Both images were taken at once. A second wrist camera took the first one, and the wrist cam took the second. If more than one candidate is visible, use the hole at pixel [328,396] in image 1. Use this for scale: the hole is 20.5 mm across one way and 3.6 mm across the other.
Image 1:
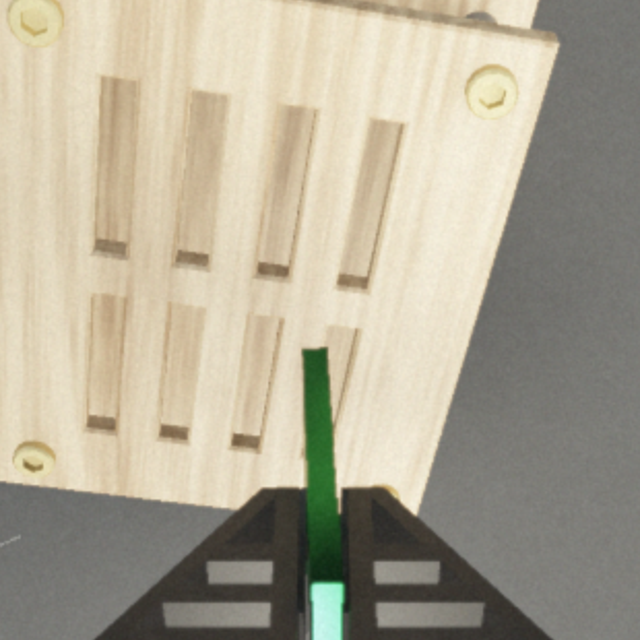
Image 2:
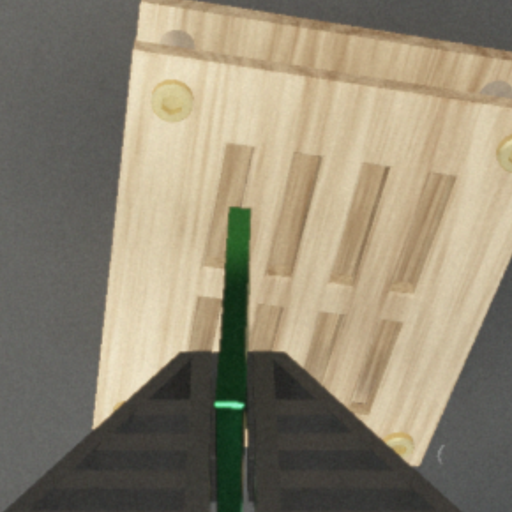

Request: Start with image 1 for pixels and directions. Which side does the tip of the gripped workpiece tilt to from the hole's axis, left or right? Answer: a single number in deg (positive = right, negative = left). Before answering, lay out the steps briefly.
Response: Tip at [315, 415]
30 mm back along its center line: [324, 608]
If it were straight, that would be at [313, 608]
The difference has a component of 11.2 px right
At about 10.2 px/mm, that's 11.2 / 10.2 = 1.1 mm
Its rear end leans asin(1.1 / 30) = 2° that way, so its tip points left
So: -2

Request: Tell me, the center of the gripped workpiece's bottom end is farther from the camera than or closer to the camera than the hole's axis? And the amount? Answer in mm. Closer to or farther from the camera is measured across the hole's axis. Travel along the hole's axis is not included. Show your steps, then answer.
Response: Image 1: tip at [315, 415], hole at [328, 396]
Image 2: tip at [239, 268], hole at [227, 211]
Let g be the gap along the axis, d the offset away from image 1's camera, and s the offset to the right in image 1
s ≈ -1.6 mm
In image 1 it looks 2.2 mm out along the axis: 0.62 g + 0.79 d + 0.01 s = 2.2
In image 2 it looks 7.5 mm out along the axis: 0.57 g - 0.82 d + 0.01 s = 7.5
Solving: g = 8.1 mm, d = -3.5 mm
So: closer, 3.5 mm

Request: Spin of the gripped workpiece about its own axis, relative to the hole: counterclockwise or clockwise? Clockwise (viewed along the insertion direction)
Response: counterclockwise
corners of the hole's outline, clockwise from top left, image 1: [327, 326], [358, 331], [329, 460], [301, 456]
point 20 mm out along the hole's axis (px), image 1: [329, 507]
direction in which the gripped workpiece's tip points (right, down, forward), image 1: [-0.04, -0.68, 0.73]
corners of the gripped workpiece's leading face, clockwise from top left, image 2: [228, 205], [251, 206], [249, 324], [229, 323]
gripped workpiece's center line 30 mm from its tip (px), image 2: [231, 431]
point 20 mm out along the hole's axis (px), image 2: [227, 304]
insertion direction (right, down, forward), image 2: [0.00, -0.68, 0.74]
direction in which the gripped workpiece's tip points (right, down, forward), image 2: [0.04, -0.67, 0.74]
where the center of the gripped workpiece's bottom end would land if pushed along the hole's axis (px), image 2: [239, 232]
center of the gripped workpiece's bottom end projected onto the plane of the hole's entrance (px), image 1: [315, 373]

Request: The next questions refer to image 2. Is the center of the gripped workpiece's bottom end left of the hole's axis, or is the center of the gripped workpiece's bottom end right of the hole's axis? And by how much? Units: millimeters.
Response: right, 1.6 mm

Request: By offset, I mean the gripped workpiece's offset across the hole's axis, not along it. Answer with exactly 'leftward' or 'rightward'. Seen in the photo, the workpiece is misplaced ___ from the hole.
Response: rightward
